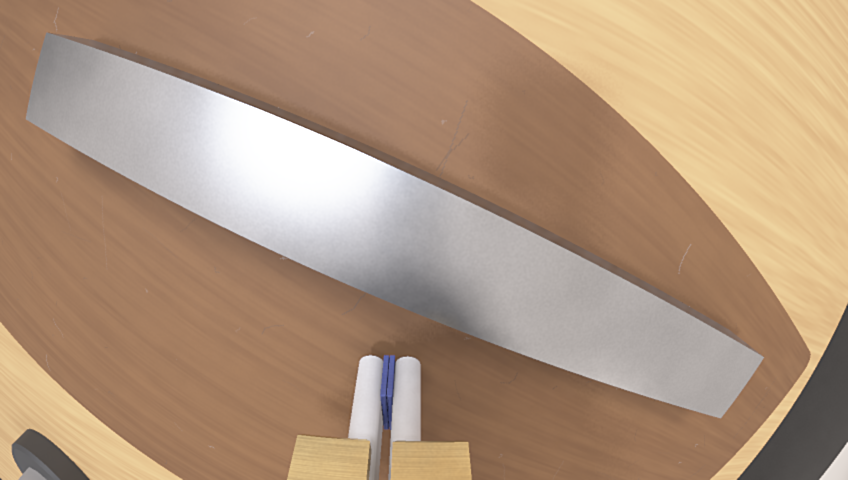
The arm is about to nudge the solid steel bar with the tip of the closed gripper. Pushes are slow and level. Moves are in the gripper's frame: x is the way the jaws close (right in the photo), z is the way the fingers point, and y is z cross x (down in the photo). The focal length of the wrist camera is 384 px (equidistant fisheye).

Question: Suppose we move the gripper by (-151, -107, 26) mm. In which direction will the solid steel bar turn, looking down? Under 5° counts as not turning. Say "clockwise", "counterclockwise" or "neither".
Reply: neither

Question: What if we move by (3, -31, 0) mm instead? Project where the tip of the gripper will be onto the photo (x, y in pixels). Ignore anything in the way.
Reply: (397, 296)
